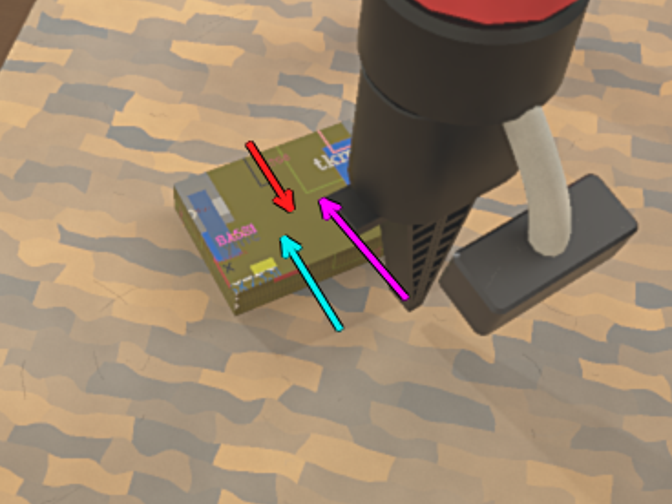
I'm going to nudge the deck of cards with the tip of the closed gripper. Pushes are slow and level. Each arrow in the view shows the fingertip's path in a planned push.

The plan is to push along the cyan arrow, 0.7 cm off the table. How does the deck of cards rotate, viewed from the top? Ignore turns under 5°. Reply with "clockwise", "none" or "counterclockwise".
clockwise
